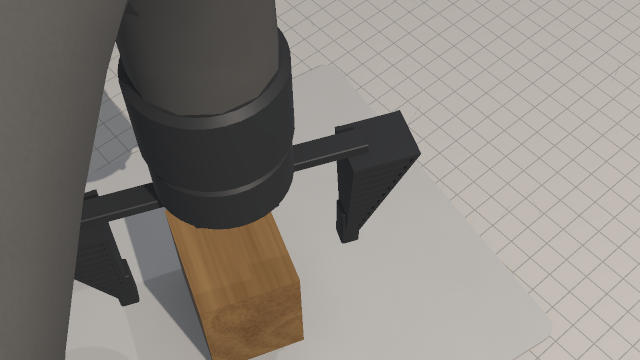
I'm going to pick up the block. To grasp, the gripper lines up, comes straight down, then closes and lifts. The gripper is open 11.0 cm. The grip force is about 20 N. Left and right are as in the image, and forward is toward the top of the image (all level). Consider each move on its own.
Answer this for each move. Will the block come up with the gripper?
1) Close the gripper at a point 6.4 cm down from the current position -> Yes
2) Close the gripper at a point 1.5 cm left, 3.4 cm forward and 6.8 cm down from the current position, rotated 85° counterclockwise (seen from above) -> Yes
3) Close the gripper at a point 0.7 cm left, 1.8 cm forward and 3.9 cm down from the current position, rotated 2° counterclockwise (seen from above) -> Yes
